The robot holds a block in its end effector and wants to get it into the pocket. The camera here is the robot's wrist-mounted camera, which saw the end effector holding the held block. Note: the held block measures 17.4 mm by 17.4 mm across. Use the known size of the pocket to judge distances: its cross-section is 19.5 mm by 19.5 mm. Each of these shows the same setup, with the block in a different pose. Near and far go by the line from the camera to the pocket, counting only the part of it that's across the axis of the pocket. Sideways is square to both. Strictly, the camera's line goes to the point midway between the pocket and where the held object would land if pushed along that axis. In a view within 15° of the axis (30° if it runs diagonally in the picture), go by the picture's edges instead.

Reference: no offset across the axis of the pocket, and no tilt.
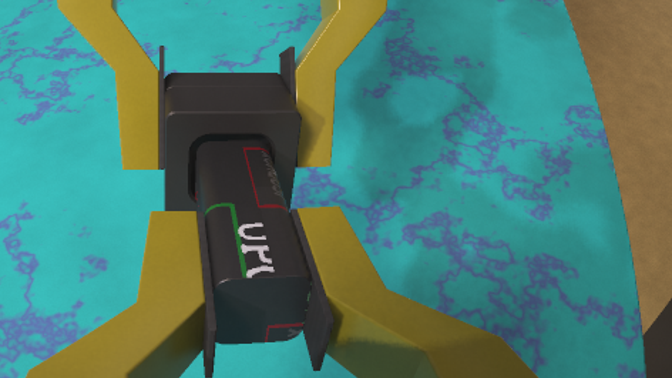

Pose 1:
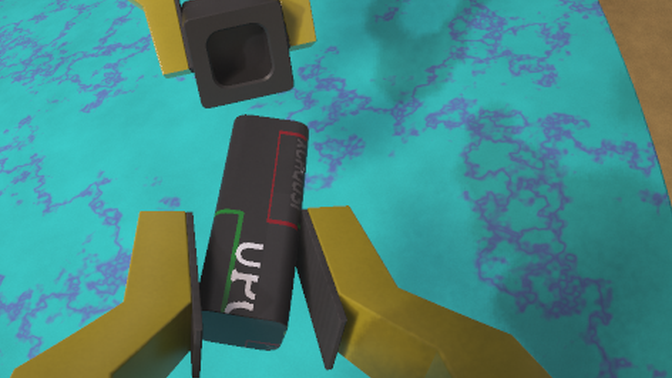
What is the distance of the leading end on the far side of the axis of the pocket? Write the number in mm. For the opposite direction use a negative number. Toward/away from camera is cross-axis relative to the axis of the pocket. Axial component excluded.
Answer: -0.4
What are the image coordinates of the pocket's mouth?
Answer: (240, 56)
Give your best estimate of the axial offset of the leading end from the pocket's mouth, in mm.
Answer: 58.5

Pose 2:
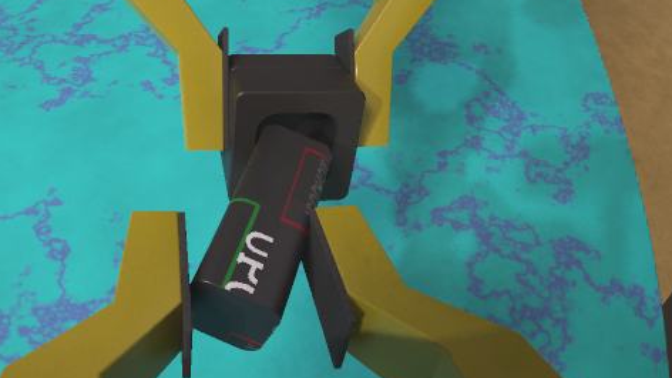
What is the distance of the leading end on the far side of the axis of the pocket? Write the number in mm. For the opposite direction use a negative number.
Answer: -1.5
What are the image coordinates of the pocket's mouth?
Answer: (296, 150)
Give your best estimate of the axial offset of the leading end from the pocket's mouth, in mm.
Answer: 4.7

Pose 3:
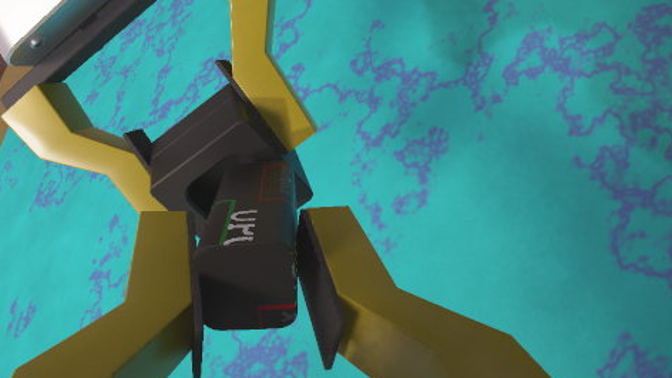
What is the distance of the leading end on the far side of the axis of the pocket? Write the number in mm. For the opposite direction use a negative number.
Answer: -3.1
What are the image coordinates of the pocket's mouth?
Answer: (233, 194)
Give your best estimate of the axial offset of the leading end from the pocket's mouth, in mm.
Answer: 7.1

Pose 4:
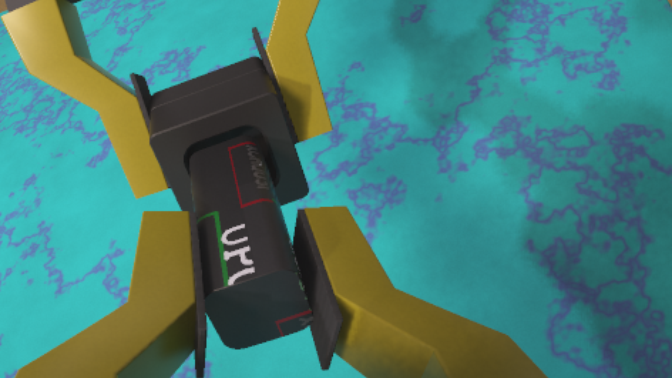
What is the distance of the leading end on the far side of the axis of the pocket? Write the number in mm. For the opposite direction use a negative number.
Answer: +0.3
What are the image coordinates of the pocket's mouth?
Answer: (232, 168)
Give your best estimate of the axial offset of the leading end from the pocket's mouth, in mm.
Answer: 0.6

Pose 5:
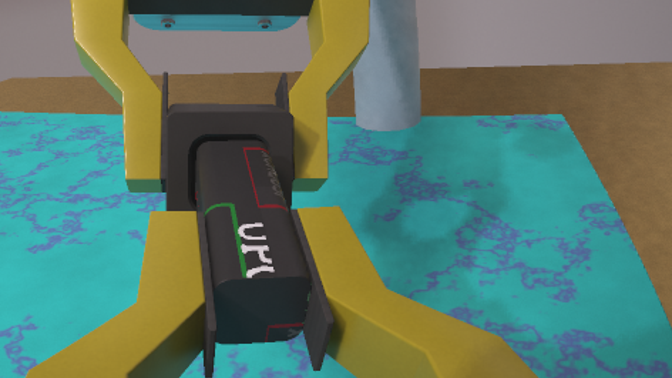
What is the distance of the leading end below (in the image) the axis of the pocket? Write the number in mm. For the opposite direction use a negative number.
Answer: -1.9
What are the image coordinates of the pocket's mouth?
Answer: (229, 175)
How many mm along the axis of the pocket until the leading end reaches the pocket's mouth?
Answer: Can't tell exactly when looking along the axis: roughly 1 to 17 mm. A look from the side would help.

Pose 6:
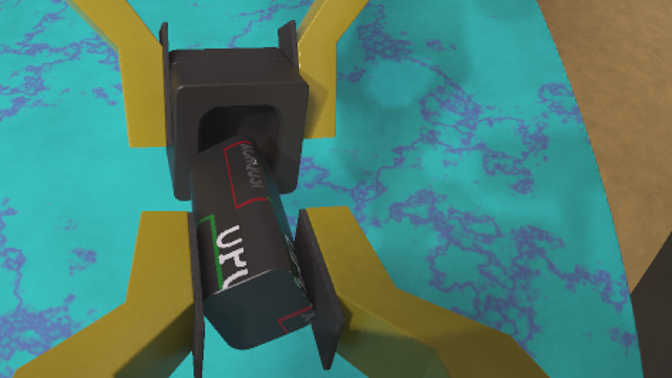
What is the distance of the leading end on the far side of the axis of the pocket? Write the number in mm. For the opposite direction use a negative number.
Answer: +4.7
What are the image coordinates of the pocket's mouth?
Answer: (240, 144)
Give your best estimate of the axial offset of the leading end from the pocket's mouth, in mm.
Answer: 2.7
